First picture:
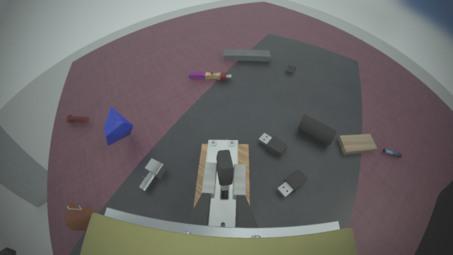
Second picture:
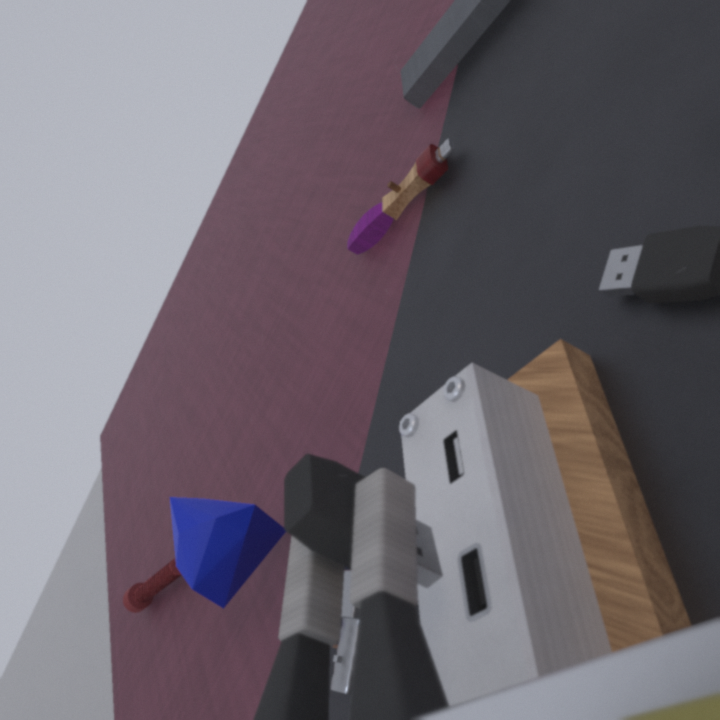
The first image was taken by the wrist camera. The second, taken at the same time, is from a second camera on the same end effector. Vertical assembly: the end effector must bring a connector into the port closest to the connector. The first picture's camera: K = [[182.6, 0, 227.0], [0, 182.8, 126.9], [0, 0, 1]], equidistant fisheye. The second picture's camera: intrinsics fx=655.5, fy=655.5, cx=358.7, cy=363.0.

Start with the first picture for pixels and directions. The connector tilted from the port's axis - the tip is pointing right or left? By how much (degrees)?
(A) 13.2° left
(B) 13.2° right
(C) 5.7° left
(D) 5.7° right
C
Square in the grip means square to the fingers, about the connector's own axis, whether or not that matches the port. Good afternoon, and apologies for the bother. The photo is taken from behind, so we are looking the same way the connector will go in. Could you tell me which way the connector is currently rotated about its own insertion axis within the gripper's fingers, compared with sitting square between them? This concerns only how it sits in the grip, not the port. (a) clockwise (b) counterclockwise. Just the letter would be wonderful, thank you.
b
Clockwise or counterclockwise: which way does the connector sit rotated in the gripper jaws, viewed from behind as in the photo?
Counterclockwise
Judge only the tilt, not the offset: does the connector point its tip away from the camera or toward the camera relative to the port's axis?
toward
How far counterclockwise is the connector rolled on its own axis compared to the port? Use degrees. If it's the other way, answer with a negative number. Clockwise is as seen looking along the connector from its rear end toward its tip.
12.3
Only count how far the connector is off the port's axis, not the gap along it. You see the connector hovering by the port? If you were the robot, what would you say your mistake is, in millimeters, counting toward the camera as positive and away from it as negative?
-2.5 mm
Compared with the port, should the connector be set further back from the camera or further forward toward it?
Further forward
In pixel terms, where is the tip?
[223, 183]
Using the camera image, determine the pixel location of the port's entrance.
[224, 191]
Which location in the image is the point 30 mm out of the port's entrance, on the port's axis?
[222, 176]
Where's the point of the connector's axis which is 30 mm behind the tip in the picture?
[225, 160]
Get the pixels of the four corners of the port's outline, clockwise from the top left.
[221, 184], [228, 184], [227, 198], [221, 198]
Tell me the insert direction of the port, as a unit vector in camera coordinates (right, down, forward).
[0.04, 0.64, 0.77]
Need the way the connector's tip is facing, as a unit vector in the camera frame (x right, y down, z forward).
[-0.04, 0.71, 0.70]
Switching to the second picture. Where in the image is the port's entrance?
[473, 581]
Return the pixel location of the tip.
[429, 557]
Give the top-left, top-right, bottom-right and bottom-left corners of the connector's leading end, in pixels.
[416, 539], [431, 526], [444, 576], [427, 589]
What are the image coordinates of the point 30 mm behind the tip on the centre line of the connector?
[307, 495]
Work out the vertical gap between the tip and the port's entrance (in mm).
11.1 mm
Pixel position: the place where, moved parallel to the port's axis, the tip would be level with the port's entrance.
[471, 569]
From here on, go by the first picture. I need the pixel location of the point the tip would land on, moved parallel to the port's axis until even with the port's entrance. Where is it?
[224, 188]
